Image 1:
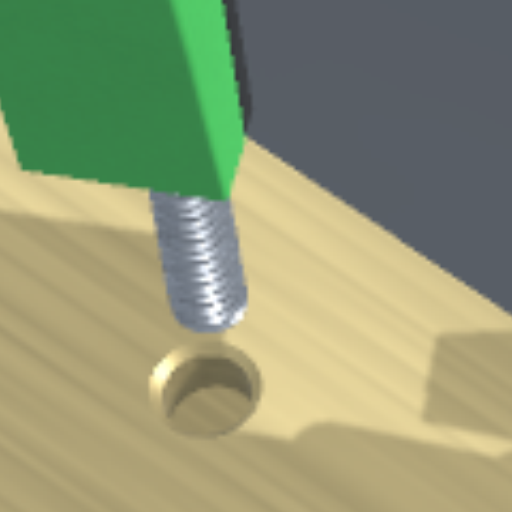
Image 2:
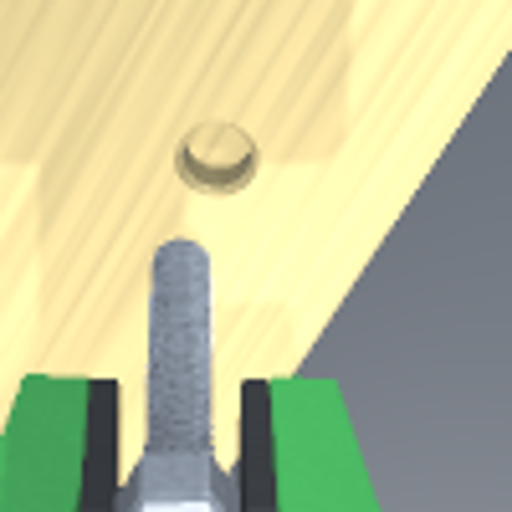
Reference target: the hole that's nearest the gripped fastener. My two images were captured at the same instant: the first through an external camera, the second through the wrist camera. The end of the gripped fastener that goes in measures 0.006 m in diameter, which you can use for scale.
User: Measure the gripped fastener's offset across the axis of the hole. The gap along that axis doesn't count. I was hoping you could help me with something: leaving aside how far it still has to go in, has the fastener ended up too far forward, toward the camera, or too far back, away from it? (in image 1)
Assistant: forward
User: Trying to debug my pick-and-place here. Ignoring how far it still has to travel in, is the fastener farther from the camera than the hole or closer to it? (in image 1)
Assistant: Closer
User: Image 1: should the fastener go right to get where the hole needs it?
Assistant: no
